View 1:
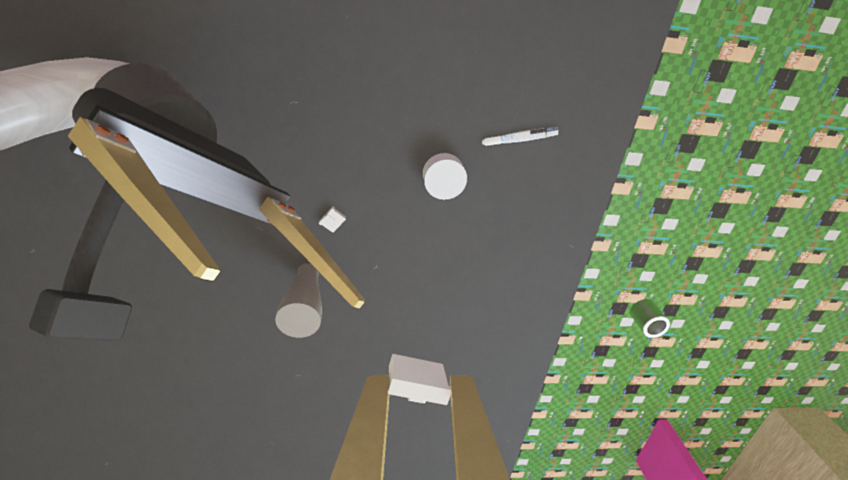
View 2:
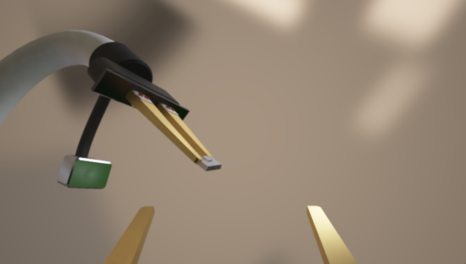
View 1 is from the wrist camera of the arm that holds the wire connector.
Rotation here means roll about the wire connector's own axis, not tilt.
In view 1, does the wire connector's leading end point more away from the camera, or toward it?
away

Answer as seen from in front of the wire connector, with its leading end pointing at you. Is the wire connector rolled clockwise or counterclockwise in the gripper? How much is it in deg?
16.5° counterclockwise
